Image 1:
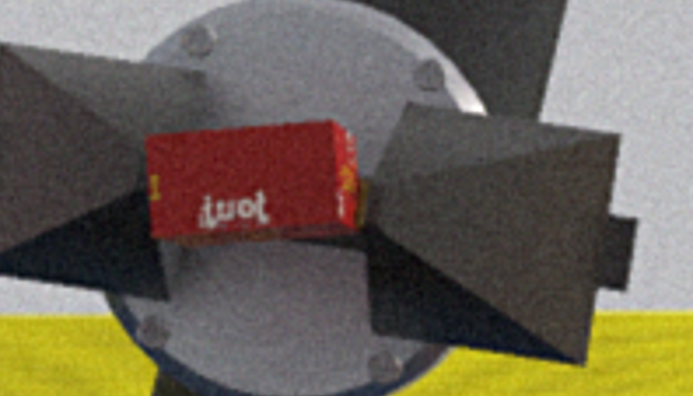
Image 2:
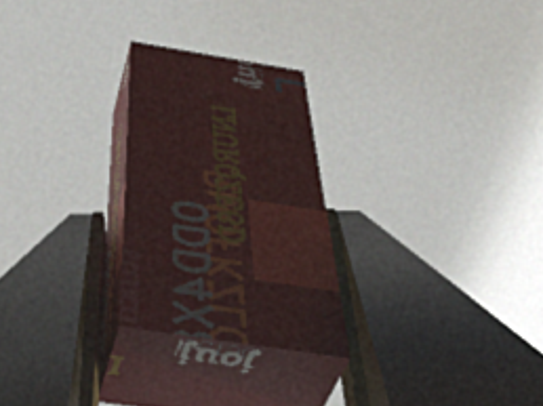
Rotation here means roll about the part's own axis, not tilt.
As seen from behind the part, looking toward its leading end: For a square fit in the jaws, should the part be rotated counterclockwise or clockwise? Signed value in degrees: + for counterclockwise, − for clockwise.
13
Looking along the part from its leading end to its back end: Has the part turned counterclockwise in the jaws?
yes
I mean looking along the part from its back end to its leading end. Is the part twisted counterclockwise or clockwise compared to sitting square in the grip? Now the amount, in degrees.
13 deg clockwise
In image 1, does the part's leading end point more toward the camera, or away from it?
toward
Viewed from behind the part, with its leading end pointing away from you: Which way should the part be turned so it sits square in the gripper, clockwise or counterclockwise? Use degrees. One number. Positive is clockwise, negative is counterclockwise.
-13
